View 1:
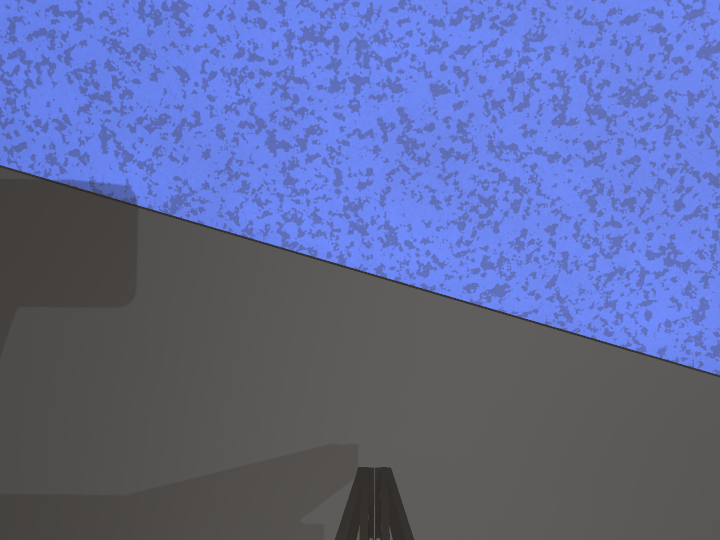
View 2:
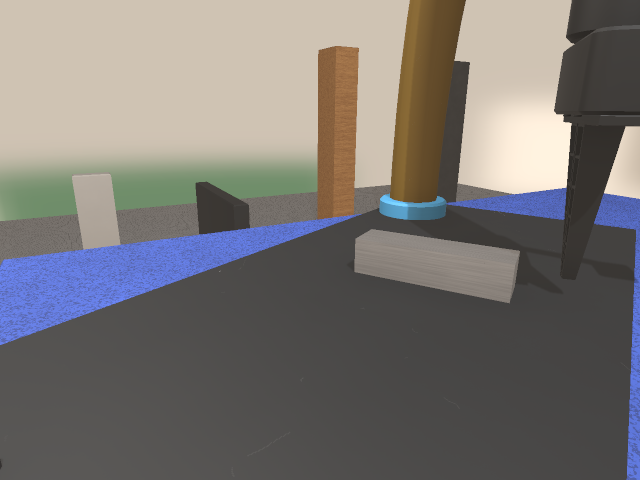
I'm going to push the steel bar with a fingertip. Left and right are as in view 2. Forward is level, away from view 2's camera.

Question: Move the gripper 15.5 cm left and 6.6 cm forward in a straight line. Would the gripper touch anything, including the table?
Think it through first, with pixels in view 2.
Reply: Path of the gripper's tip: (567, 277) to (354, 248)
Height above the table: 1.5 cm to 1.5 cm
After 3.0 cm, a finger hits the steel bar at (519, 250).
Answer: Yes.
